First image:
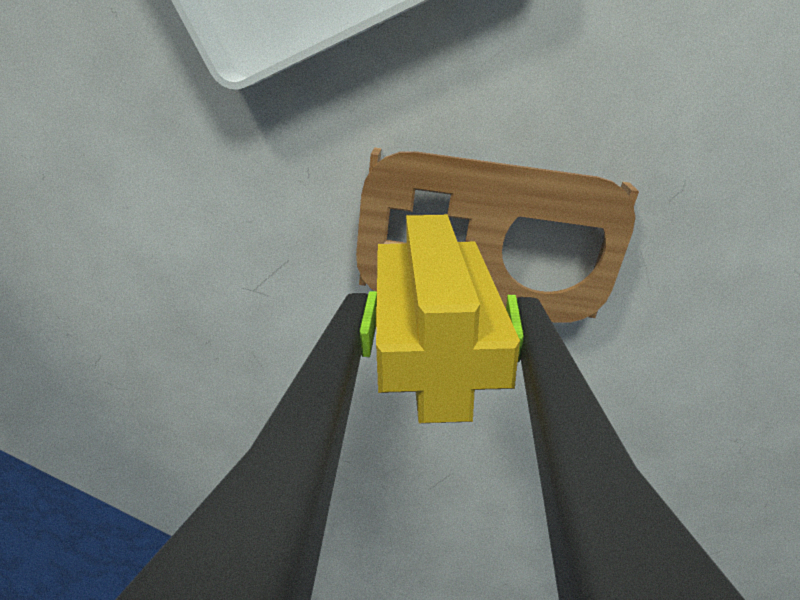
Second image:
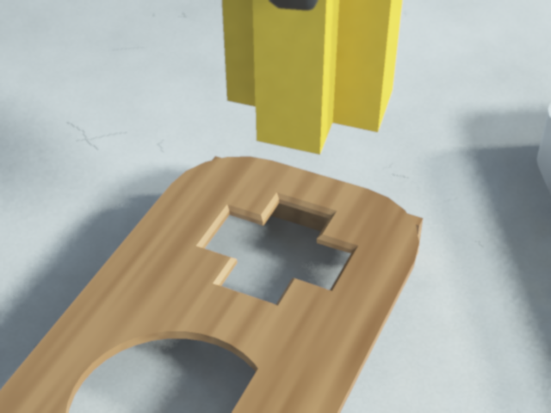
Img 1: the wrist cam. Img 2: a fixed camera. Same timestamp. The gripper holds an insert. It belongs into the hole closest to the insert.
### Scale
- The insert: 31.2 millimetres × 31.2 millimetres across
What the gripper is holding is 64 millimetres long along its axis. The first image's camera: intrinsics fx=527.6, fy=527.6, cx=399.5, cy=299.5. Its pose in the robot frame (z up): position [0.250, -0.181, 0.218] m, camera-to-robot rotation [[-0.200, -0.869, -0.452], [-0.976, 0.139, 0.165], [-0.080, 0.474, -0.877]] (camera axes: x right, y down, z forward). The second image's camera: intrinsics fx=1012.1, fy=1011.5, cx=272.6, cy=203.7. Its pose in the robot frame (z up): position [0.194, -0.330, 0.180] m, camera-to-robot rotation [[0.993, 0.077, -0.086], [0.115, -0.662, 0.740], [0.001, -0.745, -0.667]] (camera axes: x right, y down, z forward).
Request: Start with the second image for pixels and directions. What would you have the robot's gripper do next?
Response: Tilt the insert's tail end 7° away from the camera, pivoting on its leading end. Twist it 8° clockwise, as seen from its tail end. Shift the insert 6.6 mm left and 3.1 mm away from the camera. Then push it straight in.

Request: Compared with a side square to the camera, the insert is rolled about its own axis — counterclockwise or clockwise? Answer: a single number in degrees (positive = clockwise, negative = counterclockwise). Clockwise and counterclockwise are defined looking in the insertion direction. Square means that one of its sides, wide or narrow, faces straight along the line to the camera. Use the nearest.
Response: 15
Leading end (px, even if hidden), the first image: [426, 260]
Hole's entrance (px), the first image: [427, 231]
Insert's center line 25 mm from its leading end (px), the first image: [432, 293]
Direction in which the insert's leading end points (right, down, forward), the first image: [-0.03, -0.45, 0.89]
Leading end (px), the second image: [310, 99]
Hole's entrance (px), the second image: [277, 245]
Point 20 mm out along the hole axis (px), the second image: [277, 181]
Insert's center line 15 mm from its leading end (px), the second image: [311, 42]
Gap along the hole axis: 44.4 mm
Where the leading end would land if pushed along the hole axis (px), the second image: [305, 255]
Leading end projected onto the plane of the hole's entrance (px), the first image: [430, 214]

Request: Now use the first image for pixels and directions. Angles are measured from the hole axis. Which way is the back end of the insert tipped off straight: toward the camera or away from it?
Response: The back end is tipped toward the camera.

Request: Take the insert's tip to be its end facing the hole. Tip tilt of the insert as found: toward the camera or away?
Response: As found, the tip is tilted 2° away from the camera.

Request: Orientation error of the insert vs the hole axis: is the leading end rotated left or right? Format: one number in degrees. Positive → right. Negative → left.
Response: -6

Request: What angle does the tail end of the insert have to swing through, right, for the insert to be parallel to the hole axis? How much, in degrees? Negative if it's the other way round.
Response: -6
